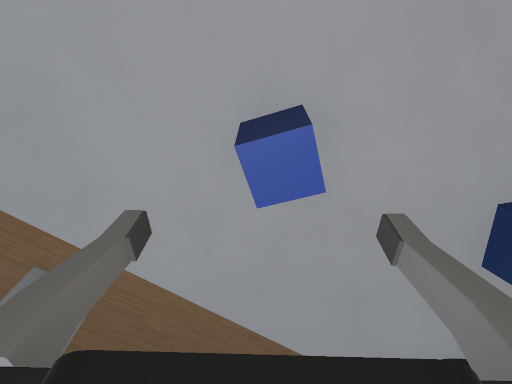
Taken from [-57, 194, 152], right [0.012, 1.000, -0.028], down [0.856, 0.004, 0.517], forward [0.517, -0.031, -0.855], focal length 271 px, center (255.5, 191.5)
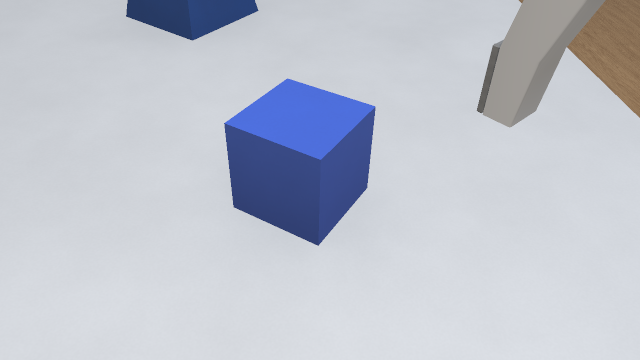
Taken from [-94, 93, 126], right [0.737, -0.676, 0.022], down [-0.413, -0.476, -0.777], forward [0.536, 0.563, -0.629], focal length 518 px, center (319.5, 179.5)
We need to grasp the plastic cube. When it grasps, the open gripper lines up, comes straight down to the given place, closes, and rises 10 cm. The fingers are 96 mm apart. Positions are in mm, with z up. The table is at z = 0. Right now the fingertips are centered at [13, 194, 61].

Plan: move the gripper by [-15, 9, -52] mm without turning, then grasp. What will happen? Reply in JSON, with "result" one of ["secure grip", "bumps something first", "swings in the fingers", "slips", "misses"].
{"result": "secure grip"}
